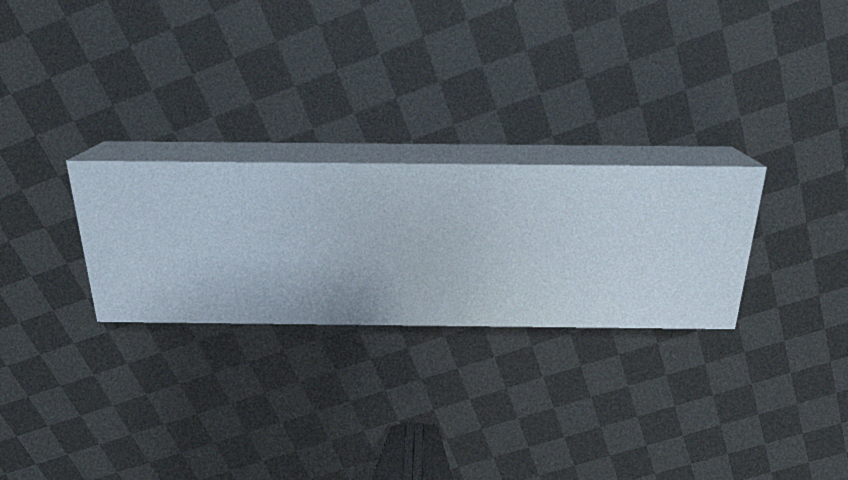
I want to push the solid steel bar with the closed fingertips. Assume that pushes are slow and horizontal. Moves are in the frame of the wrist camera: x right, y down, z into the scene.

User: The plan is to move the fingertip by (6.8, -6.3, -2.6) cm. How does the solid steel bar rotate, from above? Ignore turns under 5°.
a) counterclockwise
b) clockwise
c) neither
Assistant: a
